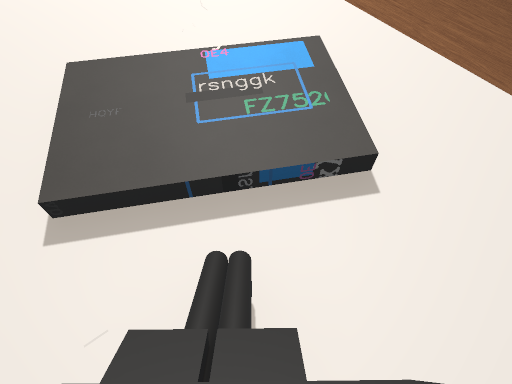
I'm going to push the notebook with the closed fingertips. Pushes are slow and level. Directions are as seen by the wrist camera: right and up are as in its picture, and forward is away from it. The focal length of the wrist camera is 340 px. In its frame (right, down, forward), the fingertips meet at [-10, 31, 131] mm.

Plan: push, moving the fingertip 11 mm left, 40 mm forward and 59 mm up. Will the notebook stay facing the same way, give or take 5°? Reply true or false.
true

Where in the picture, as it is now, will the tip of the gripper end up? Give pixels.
[212, 136]

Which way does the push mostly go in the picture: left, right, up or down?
up

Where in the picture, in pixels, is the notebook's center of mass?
[207, 112]
